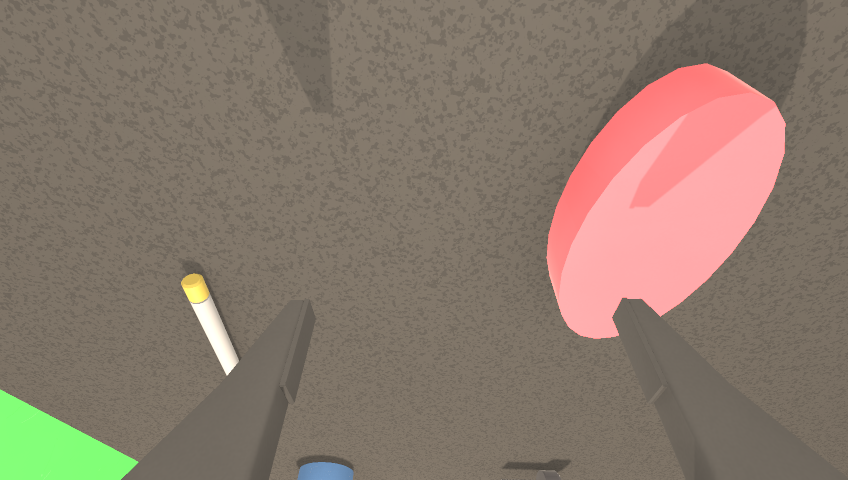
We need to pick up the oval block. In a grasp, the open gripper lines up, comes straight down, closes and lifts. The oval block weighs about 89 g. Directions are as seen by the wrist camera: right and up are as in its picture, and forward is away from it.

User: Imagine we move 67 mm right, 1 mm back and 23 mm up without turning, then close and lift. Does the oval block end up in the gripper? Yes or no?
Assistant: No
